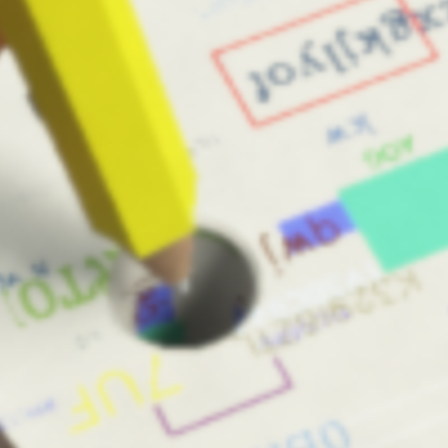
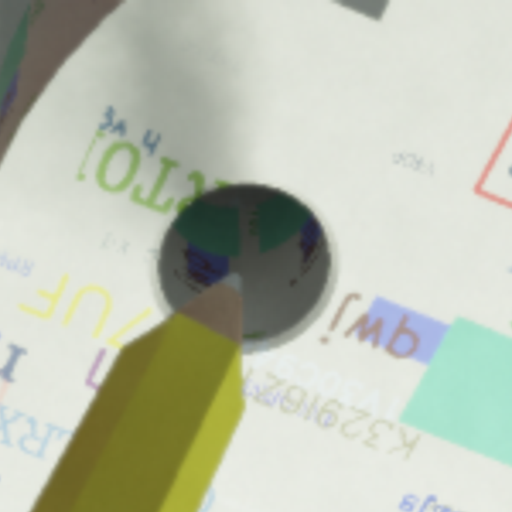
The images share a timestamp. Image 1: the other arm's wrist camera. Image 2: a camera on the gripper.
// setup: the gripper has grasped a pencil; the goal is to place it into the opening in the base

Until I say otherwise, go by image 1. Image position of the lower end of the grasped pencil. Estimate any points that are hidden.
[181, 290]
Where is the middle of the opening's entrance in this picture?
[180, 281]
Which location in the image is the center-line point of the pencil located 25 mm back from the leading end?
[133, 174]
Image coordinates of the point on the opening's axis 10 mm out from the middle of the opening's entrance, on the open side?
[180, 222]
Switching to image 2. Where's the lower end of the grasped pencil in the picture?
[234, 278]
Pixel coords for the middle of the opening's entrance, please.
[244, 268]
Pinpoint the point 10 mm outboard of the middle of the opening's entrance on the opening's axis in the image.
[246, 321]
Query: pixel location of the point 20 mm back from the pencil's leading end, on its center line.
[181, 382]
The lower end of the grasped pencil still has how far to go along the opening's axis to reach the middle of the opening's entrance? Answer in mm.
0.3 mm
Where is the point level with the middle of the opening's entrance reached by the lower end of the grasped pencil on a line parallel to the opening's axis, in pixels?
[234, 277]
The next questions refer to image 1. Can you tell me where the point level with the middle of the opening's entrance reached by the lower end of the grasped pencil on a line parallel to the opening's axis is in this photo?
[181, 291]
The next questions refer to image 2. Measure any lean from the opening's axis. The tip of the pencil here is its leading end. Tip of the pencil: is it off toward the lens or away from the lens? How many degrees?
Away from the lens, 2°
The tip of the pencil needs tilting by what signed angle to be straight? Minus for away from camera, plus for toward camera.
+2°
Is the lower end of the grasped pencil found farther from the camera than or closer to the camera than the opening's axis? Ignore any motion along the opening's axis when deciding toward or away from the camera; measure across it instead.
Farther
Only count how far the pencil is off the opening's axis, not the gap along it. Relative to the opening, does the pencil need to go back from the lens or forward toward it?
Forward toward the lens, 0.7 mm.
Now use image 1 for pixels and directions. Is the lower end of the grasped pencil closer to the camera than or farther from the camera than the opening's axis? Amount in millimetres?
1.1 mm closer
